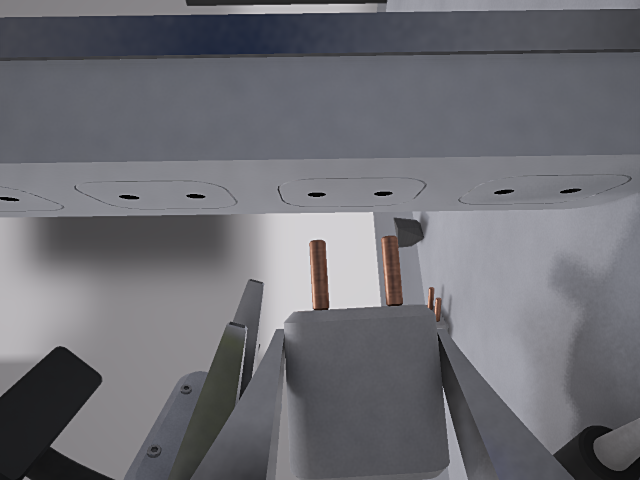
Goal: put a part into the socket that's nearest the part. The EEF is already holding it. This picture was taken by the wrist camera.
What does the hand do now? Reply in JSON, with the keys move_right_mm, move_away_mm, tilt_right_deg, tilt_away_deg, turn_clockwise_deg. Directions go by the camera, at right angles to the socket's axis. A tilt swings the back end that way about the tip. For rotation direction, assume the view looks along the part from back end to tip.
{"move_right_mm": -0.5, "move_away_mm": 7.1, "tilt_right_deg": -2, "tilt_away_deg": 0, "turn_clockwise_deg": 0}
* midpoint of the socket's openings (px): (350, 194)
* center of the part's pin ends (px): (353, 238)
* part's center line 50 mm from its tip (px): (367, 439)
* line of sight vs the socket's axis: 76°
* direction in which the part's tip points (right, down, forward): [-0.06, -0.99, 0.15]
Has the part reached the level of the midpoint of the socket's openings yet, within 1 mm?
no
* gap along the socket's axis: 13.9 mm
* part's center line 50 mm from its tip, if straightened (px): (358, 439)
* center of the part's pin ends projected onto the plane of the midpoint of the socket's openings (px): (351, 187)
